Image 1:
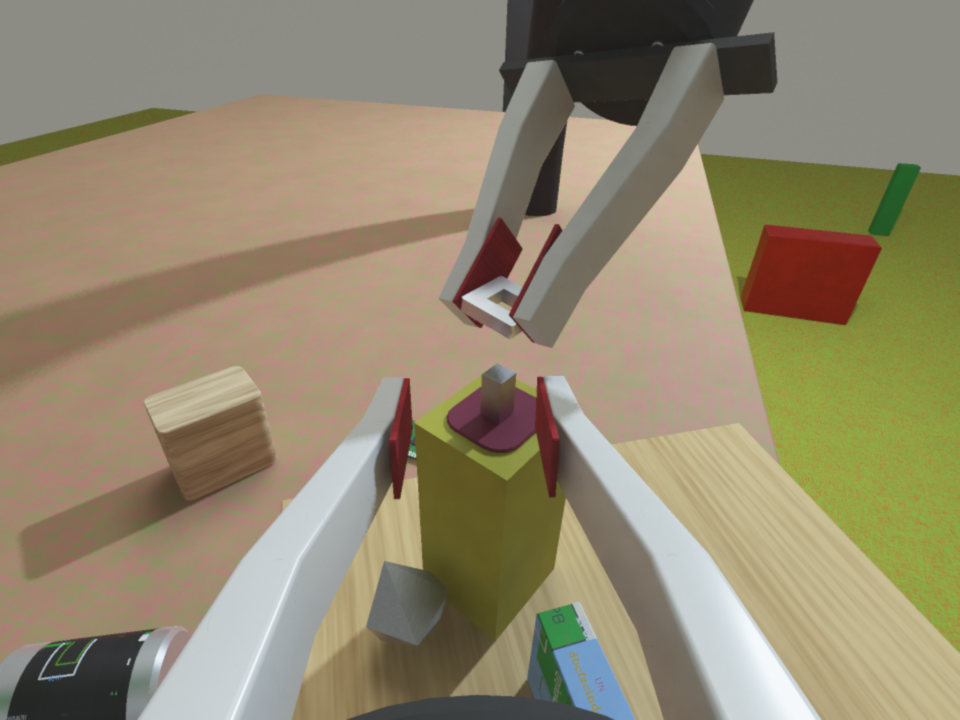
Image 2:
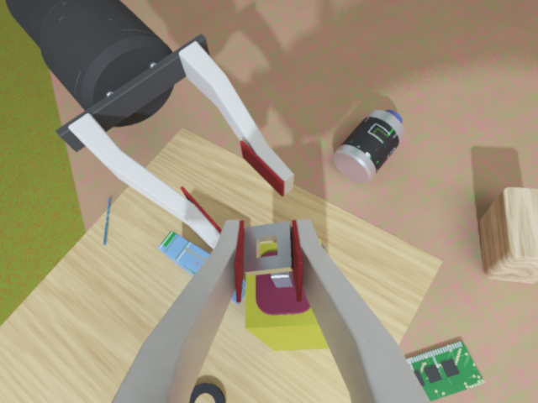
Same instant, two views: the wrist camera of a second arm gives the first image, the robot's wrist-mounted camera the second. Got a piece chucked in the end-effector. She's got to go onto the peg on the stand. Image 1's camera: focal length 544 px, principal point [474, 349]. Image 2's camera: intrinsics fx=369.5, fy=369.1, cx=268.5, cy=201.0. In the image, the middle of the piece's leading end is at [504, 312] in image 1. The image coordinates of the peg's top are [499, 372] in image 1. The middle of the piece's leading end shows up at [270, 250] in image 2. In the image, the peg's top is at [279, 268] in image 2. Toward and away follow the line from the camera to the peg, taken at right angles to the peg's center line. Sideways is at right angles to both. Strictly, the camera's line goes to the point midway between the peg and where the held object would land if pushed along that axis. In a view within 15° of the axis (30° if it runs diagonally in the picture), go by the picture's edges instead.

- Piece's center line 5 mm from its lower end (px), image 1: [506, 301]
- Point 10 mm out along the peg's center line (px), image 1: [500, 351]
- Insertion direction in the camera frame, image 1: [-0.02, 0.83, 0.56]
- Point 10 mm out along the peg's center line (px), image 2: [277, 262]
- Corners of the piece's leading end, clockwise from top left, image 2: [247, 231], [292, 225], [294, 271], [247, 276]
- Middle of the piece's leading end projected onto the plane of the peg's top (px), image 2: [278, 268]
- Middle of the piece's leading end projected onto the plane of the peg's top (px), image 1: [500, 373]

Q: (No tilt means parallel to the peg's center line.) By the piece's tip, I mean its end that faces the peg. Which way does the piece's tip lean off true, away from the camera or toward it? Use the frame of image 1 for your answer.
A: Away

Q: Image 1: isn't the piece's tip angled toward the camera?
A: no

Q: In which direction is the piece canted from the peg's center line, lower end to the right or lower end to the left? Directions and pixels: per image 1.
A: Left

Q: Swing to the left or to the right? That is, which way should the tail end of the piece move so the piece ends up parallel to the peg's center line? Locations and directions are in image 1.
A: Left

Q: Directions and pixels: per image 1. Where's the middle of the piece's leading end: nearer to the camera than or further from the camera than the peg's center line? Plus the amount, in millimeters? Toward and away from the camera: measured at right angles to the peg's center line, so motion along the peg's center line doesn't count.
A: 0.6 mm nearer
